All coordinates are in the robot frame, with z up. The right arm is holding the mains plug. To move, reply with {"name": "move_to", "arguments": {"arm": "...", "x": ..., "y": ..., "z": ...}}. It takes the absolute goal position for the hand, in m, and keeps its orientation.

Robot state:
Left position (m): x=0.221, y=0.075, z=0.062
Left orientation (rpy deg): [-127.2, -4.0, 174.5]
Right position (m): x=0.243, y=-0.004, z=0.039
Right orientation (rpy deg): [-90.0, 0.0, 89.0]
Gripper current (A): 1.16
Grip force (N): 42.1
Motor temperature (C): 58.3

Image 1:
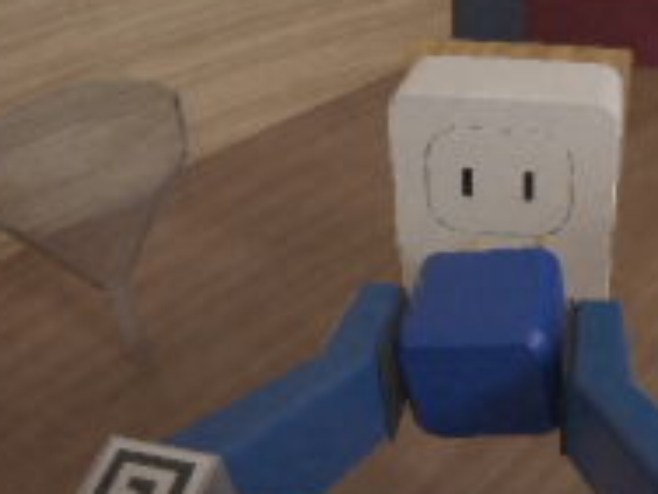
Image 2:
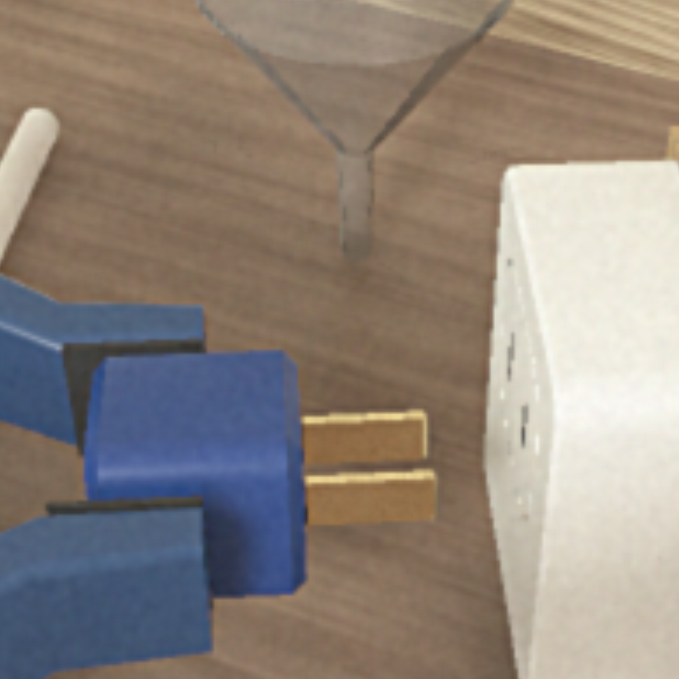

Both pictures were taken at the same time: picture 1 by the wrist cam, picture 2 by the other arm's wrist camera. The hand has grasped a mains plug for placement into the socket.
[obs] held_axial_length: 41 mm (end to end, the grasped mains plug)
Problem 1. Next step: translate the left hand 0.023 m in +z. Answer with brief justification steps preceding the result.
Now at x=0.221, y=0.075, z=0.062
Move by x=0.000, y=0.000, z=0.023
x: 0.221 + 0.000 = 0.221
y: 0.075 + 0.000 = 0.075
z: 0.062 + 0.023 = 0.085
Final answer: {"name": "move_to", "arguments": {"arm": "left", "x": 0.221, "y": 0.075, "z": 0.085}}
